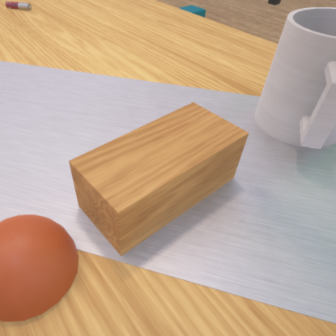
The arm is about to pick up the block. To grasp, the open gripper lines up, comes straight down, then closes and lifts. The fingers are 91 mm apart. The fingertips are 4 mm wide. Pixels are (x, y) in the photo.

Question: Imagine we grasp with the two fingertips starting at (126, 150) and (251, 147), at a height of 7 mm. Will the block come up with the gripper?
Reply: No
